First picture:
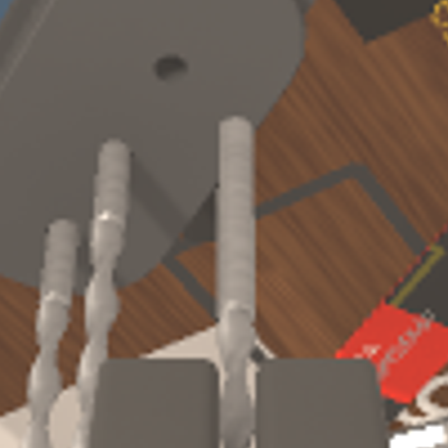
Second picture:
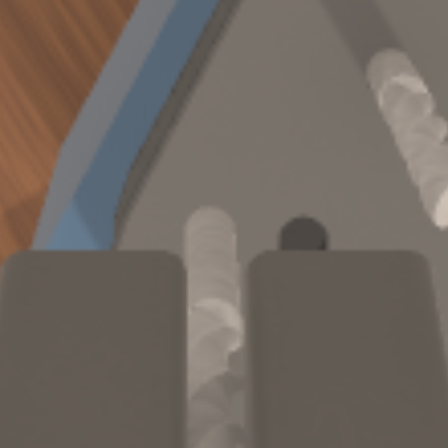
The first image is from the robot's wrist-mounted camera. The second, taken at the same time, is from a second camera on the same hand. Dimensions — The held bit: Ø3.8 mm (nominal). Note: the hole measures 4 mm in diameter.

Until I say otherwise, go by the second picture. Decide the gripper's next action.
Shift the held bit 7.5 mm to the right and 2.6 mm toward the bottom of the picture. Then guide it straight in.
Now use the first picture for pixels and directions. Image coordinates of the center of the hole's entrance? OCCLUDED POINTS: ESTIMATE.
(171, 69)
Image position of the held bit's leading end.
(235, 127)
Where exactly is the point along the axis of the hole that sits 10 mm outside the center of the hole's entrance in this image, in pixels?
(168, 126)
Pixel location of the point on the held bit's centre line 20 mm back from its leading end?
(236, 258)
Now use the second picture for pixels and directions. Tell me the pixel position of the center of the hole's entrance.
(303, 241)
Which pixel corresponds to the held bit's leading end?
(210, 230)
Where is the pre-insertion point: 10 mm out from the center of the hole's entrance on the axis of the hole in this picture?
(309, 273)
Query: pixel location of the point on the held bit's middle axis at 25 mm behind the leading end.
(212, 317)
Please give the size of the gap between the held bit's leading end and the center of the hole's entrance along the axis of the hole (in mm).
7.3 mm
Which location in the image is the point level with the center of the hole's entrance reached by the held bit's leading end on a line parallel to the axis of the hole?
(209, 209)
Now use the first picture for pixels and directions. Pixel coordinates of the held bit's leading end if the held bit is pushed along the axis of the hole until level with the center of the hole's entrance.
(235, 85)
